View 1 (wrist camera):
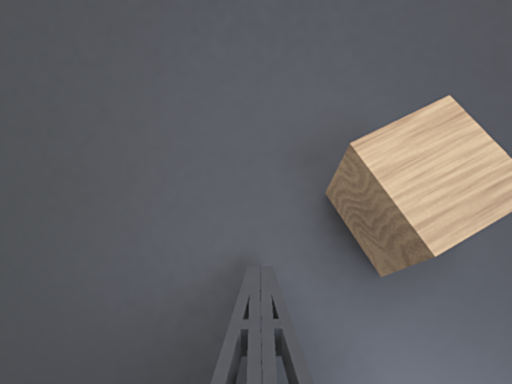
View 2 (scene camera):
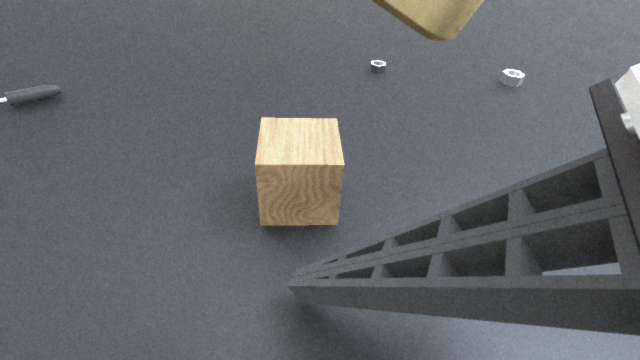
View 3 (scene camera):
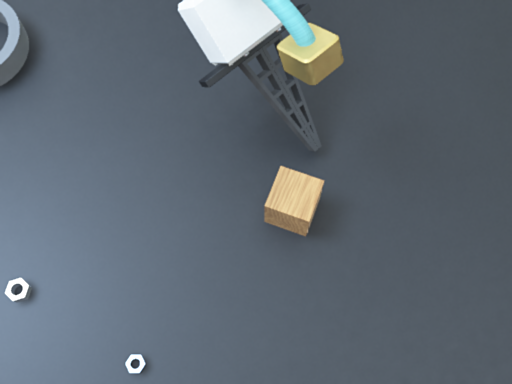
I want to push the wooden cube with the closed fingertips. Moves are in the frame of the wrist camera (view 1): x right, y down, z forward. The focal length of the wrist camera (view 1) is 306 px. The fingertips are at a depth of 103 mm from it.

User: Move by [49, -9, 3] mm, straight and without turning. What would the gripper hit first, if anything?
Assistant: The wooden cube

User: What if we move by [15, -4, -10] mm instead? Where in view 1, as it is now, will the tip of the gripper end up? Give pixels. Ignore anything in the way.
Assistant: [310, 275]

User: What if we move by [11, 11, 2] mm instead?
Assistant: [291, 309]
